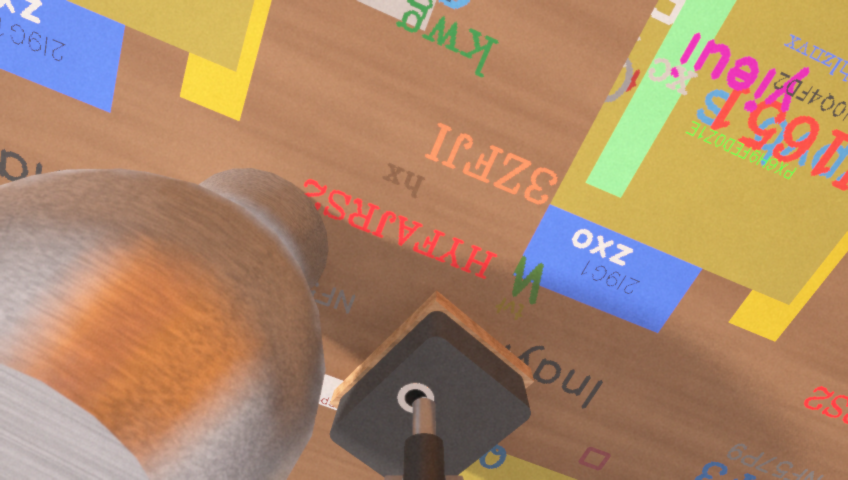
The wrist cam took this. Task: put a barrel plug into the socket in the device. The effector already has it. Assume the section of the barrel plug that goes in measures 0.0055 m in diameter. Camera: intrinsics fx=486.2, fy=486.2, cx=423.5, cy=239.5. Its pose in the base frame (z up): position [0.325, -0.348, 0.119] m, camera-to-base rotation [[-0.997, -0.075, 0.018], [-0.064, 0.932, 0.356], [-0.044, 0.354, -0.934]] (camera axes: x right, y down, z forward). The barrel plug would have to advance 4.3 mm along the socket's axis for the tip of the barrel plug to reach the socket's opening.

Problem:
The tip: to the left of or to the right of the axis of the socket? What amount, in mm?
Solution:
Right, 2.1 mm

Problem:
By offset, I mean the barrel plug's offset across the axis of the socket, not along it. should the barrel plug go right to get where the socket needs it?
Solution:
no

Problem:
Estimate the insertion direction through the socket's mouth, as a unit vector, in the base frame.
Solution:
[0.00, 0.00, -1.00]

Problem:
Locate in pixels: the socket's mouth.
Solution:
(415, 398)

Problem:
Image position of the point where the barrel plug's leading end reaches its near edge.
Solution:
(424, 397)

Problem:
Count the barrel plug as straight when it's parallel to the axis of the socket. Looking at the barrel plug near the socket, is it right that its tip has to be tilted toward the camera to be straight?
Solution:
No

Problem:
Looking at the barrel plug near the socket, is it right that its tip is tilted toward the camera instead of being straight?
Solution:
Yes

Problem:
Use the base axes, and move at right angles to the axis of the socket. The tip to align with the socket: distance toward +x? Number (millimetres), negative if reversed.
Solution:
2.1

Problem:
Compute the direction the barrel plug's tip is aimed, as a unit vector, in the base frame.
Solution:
[0.06, -0.27, -0.96]

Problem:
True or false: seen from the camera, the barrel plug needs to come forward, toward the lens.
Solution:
False

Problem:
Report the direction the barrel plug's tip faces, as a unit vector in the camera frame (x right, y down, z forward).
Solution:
[0.00, -0.60, 0.80]

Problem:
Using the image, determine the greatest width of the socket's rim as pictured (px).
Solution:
23 px

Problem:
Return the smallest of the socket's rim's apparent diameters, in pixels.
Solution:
19 px

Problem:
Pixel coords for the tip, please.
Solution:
(424, 401)

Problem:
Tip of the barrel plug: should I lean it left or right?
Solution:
Right.

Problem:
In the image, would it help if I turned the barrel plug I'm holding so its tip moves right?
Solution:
Yes

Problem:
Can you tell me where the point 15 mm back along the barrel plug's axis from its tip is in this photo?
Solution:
(424, 461)

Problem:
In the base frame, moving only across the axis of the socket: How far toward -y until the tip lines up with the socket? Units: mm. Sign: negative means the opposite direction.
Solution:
-2.6

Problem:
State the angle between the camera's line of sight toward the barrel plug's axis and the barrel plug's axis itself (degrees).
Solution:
54.9°

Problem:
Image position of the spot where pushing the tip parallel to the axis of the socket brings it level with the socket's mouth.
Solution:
(424, 390)
